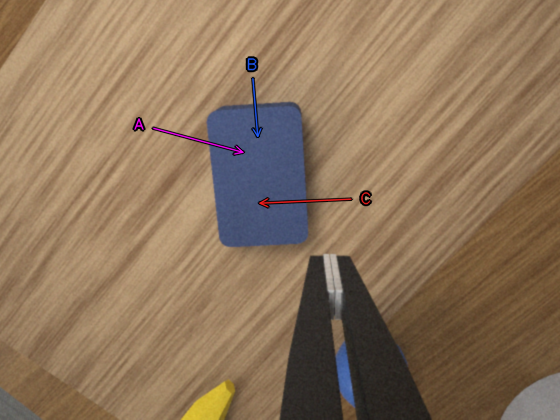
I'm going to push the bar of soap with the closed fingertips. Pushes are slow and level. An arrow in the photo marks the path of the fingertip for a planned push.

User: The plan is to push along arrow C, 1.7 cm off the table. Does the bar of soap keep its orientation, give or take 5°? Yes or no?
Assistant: No
